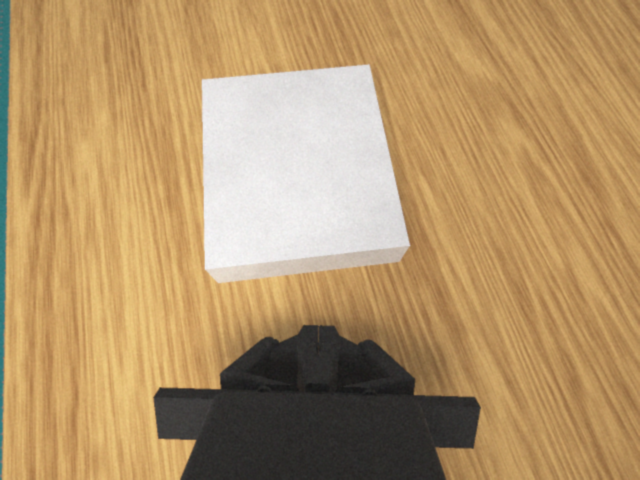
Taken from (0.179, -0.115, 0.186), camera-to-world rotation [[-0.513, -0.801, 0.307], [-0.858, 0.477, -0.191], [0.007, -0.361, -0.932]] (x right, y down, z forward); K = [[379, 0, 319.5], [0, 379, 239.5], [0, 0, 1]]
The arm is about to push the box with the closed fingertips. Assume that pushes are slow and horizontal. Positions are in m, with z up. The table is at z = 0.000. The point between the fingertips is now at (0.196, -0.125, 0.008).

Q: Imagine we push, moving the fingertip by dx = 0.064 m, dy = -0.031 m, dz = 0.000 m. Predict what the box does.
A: It slides along with almost no turn.

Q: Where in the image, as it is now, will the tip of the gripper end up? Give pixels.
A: (307, 201)

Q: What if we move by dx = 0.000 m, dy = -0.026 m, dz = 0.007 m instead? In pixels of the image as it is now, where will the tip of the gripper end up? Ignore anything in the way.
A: (367, 309)

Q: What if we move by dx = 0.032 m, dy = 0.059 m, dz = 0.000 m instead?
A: (171, 346)

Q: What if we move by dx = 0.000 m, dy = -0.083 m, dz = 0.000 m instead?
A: (460, 254)
